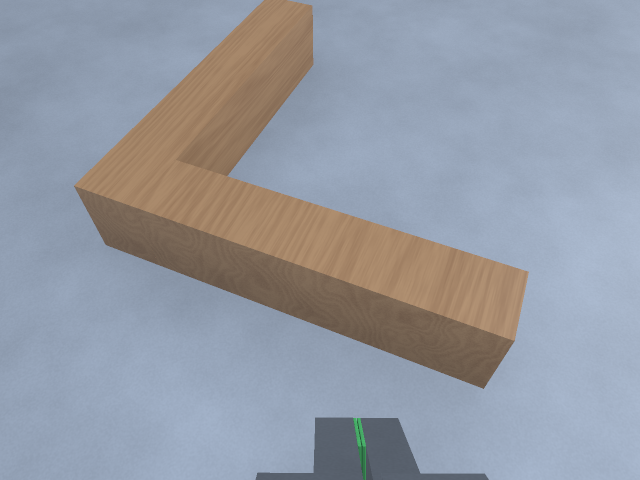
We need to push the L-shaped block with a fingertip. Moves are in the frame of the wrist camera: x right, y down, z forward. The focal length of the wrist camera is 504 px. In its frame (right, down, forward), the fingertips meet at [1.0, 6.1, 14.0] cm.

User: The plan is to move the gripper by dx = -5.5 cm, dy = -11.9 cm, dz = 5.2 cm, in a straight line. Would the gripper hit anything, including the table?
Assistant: Yes

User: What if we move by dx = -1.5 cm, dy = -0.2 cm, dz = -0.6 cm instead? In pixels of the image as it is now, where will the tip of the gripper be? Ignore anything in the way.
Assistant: [300, 460]

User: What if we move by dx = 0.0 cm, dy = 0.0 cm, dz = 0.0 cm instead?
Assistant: [356, 459]
